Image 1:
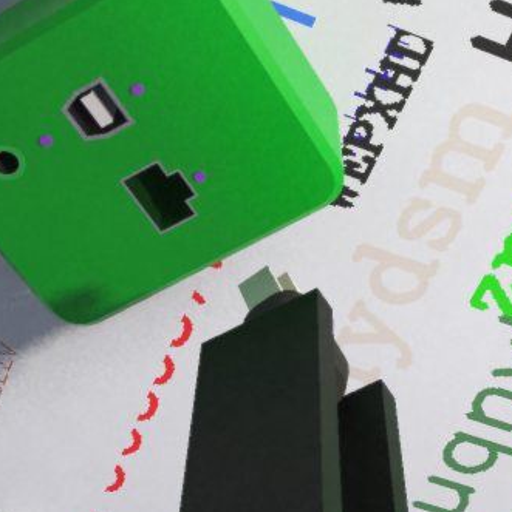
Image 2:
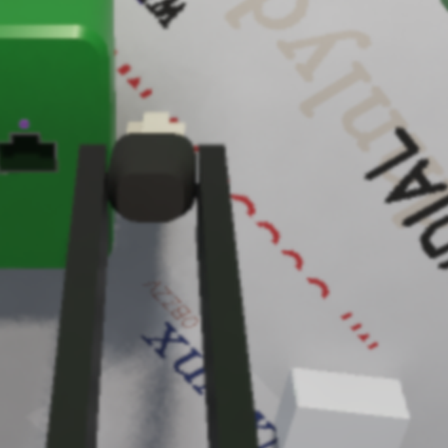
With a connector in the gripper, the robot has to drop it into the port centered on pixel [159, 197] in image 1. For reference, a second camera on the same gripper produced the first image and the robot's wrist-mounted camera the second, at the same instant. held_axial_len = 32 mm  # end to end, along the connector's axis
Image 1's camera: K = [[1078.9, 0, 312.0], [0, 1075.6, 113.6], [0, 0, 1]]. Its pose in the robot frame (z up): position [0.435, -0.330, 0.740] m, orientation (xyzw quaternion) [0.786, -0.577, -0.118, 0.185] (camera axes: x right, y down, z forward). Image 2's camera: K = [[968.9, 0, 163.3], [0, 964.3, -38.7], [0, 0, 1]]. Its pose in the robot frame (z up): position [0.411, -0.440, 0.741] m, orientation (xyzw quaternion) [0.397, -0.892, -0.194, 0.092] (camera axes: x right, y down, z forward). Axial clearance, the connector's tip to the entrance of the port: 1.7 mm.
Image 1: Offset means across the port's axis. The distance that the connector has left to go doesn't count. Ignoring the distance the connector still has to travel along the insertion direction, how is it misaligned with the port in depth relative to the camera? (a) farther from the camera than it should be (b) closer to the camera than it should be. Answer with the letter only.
a
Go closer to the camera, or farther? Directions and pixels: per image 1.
Closer.
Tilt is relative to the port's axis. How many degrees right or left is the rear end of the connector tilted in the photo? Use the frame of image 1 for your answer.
12° right.
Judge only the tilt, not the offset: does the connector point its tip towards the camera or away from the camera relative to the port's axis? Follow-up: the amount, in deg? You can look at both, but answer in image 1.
Away, 12°
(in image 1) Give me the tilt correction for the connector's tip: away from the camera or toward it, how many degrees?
Toward the camera, 12°
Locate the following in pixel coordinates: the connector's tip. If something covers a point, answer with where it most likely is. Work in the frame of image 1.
(268, 297)
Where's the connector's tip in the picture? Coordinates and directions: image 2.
(156, 137)
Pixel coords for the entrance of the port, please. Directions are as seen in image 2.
(26, 157)
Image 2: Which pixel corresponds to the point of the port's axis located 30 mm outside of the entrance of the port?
(7, 255)
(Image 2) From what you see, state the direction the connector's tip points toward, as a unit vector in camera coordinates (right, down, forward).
[0.02, -0.15, 0.99]
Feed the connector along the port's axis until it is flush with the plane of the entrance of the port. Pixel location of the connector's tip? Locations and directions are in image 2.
(156, 132)
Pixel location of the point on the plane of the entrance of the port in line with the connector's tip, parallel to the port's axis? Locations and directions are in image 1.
(268, 292)
